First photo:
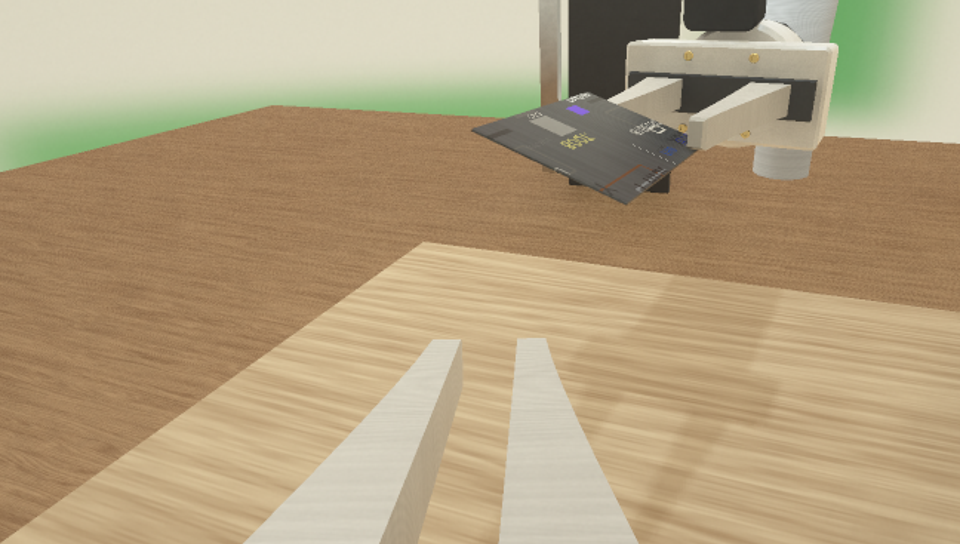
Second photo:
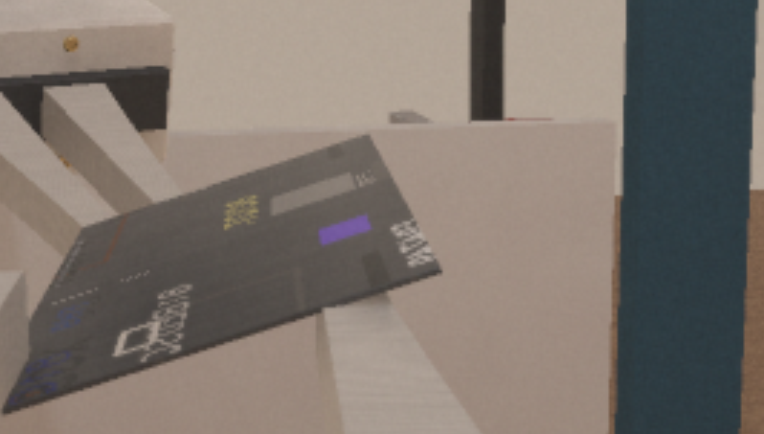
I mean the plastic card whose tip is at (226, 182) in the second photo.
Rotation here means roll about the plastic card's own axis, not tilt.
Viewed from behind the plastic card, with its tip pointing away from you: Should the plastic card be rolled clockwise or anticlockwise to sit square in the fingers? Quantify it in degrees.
17.7° clockwise
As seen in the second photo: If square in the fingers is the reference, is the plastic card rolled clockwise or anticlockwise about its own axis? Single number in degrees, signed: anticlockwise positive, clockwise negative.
17.7
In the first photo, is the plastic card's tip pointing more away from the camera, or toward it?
toward
